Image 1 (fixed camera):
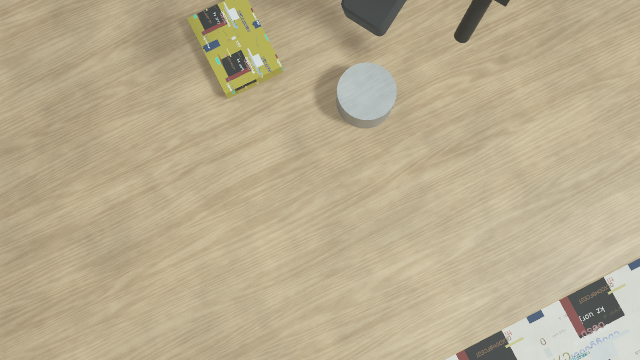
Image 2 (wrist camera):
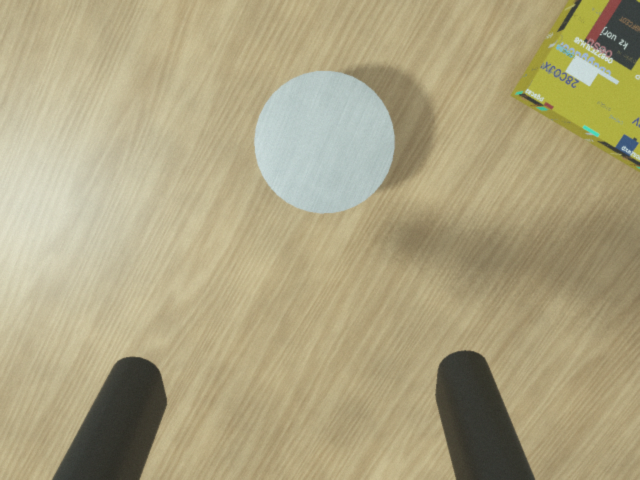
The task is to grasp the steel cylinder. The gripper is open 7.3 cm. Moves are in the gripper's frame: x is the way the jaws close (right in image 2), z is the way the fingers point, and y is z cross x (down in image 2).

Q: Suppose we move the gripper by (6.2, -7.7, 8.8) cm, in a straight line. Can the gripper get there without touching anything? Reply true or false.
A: true

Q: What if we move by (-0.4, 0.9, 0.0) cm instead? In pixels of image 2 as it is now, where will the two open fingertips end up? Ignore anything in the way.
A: (158, 407) and (419, 403)

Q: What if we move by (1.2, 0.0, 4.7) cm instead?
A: (235, 287) and (443, 282)

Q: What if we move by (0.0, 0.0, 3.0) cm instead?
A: (192, 317) and (417, 312)

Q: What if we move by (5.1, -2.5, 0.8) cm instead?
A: (352, 284) and (636, 278)

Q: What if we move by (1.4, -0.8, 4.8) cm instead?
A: (239, 265) and (450, 260)

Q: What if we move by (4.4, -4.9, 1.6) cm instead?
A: (321, 188) and (613, 180)

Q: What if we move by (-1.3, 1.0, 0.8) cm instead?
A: (133, 391) and (381, 387)
